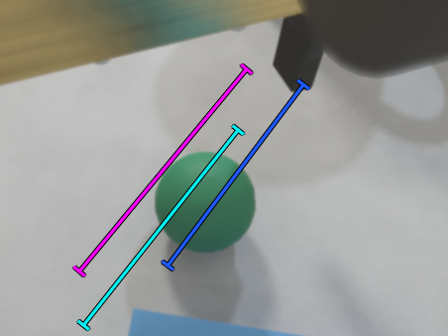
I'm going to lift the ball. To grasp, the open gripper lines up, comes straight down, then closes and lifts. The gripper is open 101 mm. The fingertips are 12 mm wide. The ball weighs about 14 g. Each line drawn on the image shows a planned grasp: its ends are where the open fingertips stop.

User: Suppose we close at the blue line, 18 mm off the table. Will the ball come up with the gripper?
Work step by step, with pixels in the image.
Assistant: Open fingertips: (167, 265) and (303, 84)
Way in: clear.
The fingers overlap it by 18 mm from their tips.
Width at the pads: 35 mm
Once gripped, the pads press on it head-on.
Weight: about 14 g
Center of mass: (204, 202), 3 mm horizontally from the middle of where it's gripped
The pads can hold that.
Answer: Yes.
